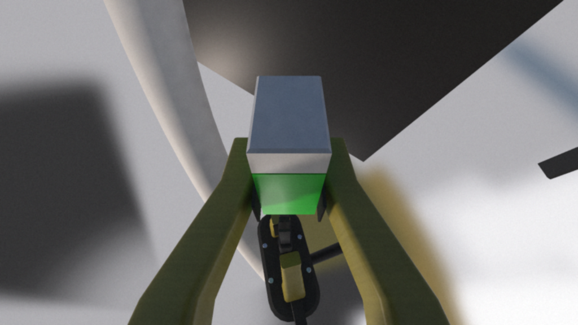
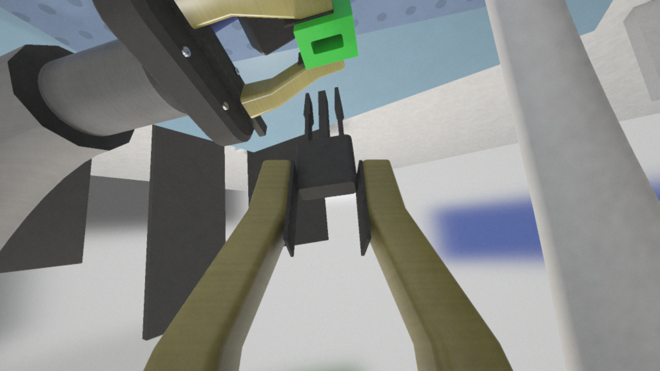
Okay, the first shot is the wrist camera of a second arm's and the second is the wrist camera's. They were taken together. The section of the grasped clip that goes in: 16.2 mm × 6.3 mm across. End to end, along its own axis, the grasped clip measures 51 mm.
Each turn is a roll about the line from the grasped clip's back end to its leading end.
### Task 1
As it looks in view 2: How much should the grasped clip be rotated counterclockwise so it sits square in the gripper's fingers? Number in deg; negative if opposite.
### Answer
-11

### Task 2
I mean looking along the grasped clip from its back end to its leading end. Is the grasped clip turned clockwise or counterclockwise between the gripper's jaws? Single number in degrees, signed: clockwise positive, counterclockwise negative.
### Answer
-11

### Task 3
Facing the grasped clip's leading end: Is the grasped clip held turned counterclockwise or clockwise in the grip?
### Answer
clockwise

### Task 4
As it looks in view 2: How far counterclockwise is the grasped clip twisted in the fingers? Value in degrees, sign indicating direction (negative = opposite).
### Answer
11
